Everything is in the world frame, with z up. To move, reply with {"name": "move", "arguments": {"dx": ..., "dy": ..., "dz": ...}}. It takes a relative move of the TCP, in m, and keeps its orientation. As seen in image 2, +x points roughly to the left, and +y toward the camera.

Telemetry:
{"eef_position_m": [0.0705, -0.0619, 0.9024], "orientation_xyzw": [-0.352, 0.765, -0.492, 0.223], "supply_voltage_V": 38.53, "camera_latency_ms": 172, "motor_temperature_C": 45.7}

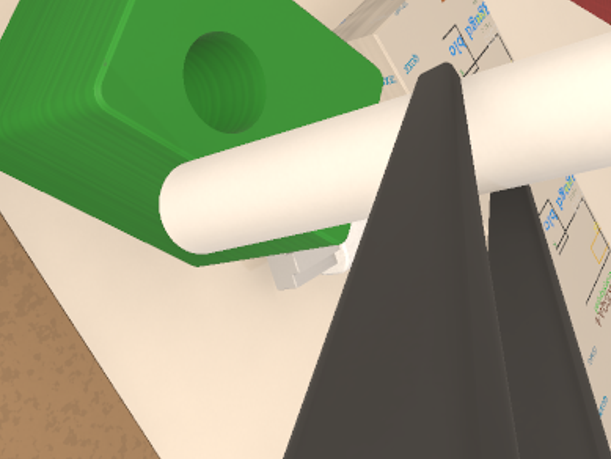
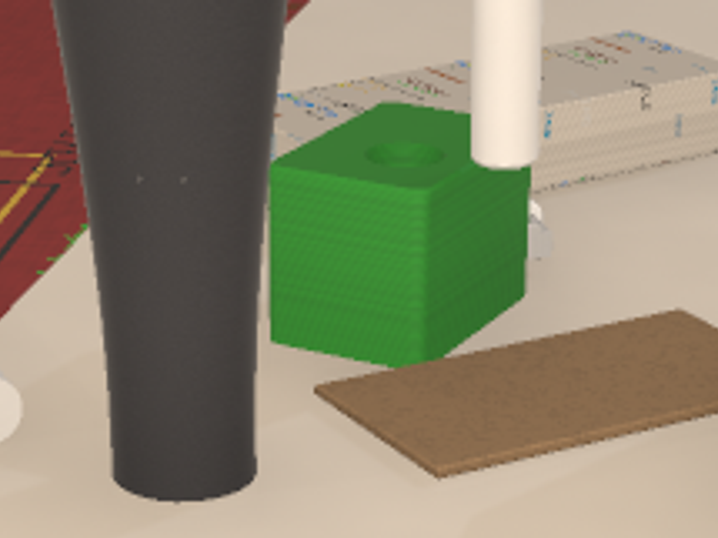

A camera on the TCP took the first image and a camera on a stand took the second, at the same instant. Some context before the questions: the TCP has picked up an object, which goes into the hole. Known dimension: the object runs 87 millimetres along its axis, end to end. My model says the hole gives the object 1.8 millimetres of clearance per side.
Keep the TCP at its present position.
{"name": "move", "arguments": {"dx": 0.0000, "dy": 0.0000, "dz": 0.0000}}
